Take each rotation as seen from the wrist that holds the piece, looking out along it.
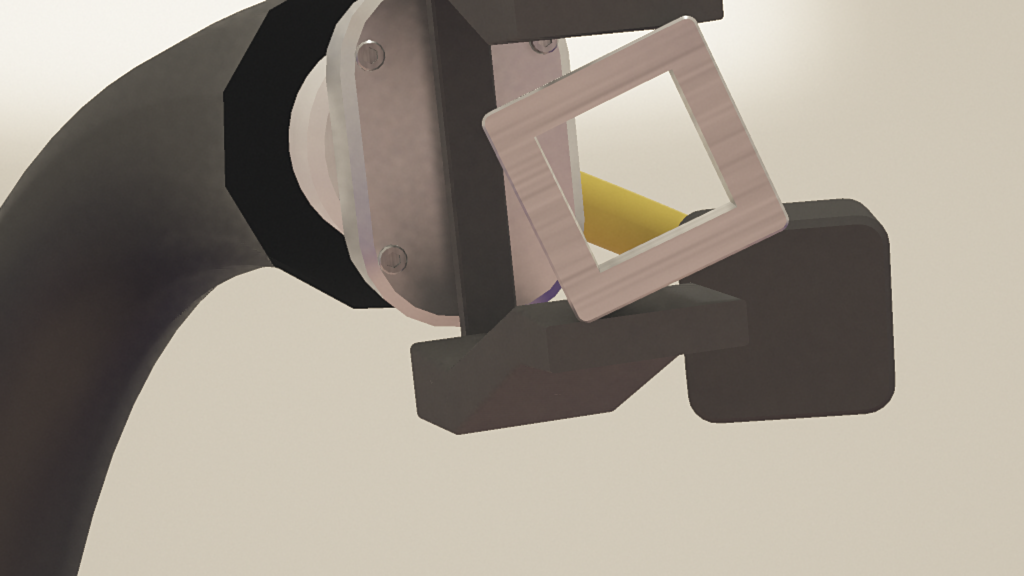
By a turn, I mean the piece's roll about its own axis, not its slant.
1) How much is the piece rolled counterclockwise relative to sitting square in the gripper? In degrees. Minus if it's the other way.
-21
